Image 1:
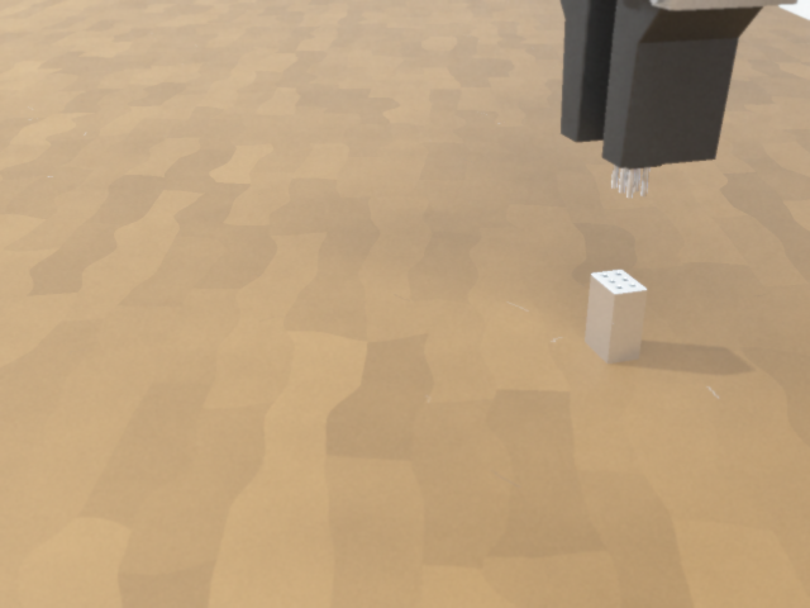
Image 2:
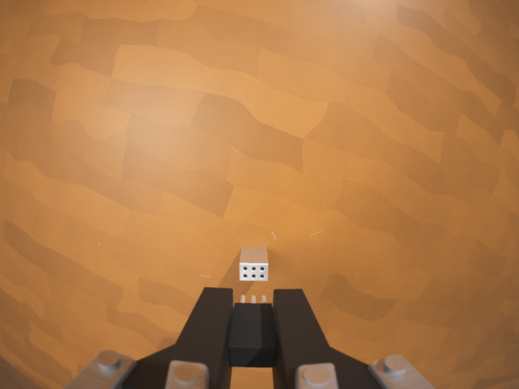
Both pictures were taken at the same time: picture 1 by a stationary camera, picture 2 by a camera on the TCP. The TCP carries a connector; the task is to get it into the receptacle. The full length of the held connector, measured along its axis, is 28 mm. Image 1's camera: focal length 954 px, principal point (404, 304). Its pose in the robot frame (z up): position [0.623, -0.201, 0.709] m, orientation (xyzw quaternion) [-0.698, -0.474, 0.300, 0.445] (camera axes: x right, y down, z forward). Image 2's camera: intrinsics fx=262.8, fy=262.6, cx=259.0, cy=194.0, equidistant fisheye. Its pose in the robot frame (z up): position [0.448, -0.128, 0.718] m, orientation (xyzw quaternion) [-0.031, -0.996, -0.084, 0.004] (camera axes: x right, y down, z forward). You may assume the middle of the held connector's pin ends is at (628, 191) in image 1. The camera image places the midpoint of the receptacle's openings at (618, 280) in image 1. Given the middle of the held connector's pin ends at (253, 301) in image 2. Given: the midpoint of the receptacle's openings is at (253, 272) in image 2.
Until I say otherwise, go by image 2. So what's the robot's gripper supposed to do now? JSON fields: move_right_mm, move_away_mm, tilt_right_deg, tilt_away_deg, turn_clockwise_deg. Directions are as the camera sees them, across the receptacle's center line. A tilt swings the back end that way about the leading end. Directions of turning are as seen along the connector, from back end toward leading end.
{"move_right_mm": 0.0, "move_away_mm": -0.1, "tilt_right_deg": 0, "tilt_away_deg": 0, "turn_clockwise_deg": 0}
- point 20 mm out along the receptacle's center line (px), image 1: (627, 198)
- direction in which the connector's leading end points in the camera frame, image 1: [0.00, 0.90, 0.43]
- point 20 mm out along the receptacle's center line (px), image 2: (253, 298)
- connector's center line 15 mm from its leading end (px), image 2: (252, 328)
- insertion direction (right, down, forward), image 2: [-0.01, -0.17, 0.99]
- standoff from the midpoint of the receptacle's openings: 21.7 mm
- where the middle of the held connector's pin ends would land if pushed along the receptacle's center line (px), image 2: (253, 272)
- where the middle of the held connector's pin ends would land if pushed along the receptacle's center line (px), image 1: (619, 280)
